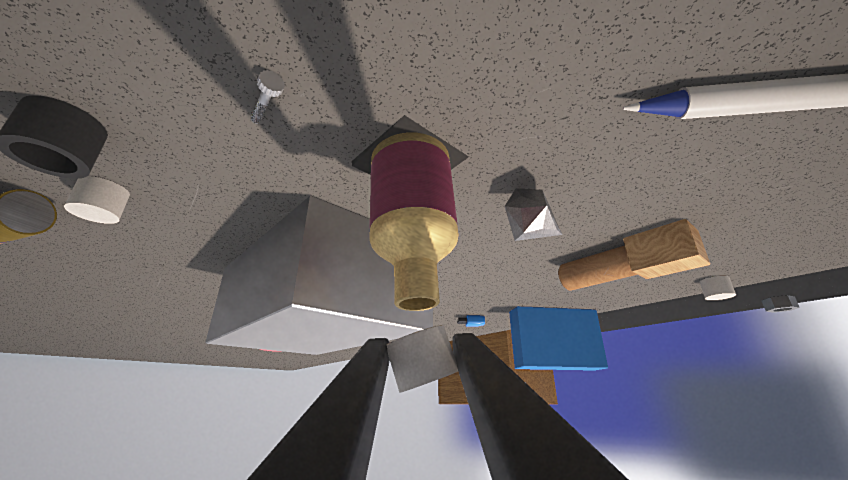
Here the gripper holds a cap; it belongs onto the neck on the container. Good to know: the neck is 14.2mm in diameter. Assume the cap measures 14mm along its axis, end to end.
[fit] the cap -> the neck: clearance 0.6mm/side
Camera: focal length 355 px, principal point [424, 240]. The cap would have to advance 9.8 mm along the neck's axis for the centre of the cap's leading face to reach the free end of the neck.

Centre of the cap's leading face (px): [414, 335]
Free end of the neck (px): [417, 304]
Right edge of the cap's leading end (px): [443, 325]
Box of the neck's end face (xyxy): [394, 296, 439, 311]
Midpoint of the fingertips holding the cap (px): [421, 347]
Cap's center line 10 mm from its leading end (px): [425, 369]
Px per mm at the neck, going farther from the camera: 1.0
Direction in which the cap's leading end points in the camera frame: [-0.33, -0.89, 0.33]
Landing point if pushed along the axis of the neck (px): [413, 304]
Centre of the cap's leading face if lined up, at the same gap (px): [418, 335]
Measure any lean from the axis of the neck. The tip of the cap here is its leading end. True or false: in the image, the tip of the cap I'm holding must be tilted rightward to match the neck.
True
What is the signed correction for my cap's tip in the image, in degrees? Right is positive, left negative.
16°
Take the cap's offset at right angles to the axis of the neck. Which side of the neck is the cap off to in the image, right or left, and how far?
Left, 1.2 mm
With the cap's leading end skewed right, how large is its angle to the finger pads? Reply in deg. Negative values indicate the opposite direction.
-16
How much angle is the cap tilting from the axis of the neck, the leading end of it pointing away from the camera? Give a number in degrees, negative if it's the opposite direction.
-8
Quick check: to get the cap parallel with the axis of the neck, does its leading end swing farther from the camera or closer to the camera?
Farther
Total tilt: 18°
